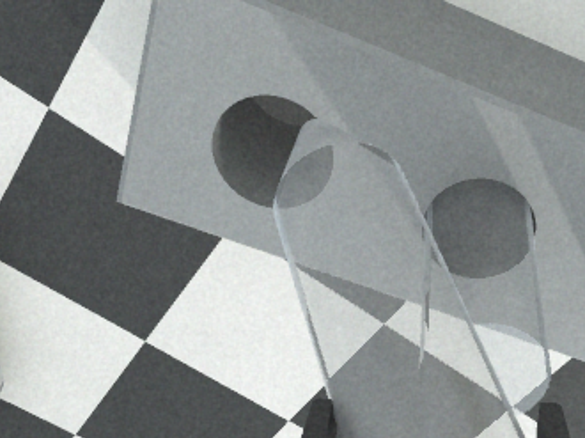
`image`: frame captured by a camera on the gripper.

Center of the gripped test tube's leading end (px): (315, 133)
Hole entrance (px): (272, 154)
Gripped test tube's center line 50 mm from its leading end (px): (395, 346)
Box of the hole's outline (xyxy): [212, 95, 333, 208]
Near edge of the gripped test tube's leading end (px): (319, 119)
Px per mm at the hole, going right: 5.6
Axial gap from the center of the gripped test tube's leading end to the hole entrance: 12.0 mm
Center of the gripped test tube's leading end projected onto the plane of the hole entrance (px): (322, 102)
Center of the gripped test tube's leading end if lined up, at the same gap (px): (263, 187)
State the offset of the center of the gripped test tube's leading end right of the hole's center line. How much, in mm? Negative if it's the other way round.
6.0
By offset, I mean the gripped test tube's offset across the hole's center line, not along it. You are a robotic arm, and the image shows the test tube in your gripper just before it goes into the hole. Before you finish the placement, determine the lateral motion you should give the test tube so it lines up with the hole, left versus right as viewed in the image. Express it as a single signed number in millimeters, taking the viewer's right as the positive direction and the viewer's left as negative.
-6.0 mm
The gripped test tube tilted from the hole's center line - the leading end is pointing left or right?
Left
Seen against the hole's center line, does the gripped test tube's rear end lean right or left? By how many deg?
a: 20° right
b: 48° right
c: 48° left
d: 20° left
a
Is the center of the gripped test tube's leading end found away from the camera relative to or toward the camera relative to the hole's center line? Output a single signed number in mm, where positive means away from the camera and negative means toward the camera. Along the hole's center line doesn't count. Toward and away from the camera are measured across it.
-12.7
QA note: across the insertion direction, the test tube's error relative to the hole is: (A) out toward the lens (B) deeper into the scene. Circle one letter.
A
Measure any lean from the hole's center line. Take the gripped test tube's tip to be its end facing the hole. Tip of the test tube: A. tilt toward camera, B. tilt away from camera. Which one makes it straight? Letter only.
B
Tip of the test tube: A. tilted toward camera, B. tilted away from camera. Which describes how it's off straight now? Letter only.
A
